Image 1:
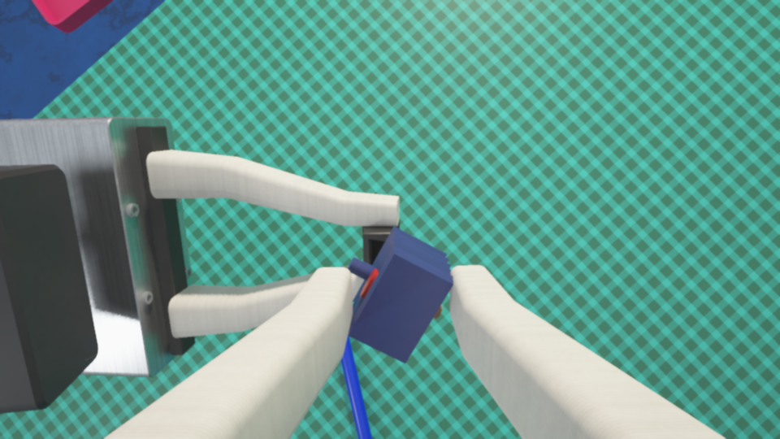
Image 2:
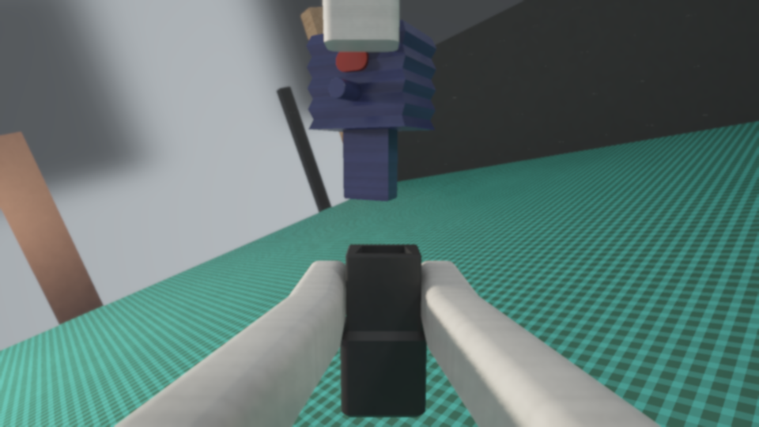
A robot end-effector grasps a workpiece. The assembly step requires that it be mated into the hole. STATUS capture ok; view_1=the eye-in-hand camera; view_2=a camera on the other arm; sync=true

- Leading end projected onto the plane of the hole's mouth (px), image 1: [398, 248]
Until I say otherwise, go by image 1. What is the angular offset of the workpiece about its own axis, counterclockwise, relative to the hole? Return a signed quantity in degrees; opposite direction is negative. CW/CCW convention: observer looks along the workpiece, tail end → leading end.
-29
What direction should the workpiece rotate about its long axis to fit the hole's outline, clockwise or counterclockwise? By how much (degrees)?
Counterclockwise, 29°
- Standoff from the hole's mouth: 11 mm
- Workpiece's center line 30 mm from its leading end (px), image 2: [372, 73]
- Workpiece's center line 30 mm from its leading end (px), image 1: [399, 296]
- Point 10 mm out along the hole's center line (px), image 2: [383, 207]
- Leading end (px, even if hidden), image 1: [398, 259]
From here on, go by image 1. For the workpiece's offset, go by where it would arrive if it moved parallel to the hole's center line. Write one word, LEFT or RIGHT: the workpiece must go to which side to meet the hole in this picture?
LEFT
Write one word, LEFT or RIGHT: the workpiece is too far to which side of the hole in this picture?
RIGHT
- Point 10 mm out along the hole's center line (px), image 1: [378, 265]
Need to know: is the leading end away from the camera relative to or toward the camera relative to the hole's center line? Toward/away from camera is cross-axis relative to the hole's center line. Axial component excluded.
Toward
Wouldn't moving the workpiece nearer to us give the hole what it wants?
No
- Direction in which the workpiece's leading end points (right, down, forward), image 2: [0.00, 0.99, 0.15]
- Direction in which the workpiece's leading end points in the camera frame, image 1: [0.01, -0.23, 0.97]
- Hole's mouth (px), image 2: [383, 249]
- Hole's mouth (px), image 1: [379, 256]
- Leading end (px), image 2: [372, 198]
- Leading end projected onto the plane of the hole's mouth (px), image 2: [372, 243]
